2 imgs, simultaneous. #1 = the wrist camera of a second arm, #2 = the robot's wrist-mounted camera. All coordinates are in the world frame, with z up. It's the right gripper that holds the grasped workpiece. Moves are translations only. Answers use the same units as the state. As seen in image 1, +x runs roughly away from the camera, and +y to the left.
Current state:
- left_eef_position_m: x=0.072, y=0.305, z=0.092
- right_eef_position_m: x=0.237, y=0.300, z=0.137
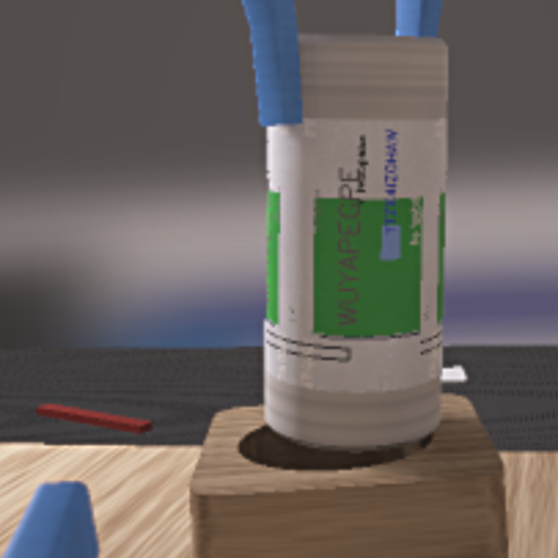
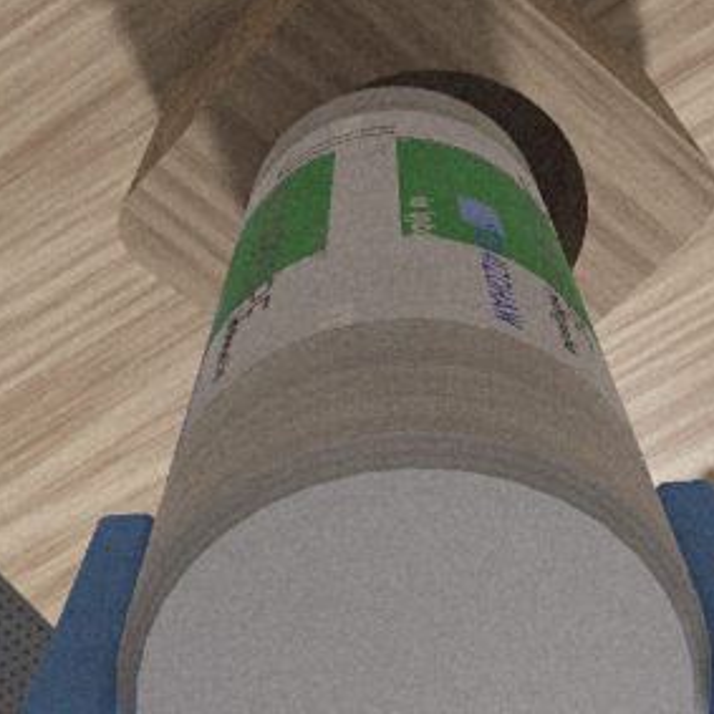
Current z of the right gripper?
0.137

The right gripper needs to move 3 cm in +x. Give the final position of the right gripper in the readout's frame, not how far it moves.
x=0.267, y=0.300, z=0.137
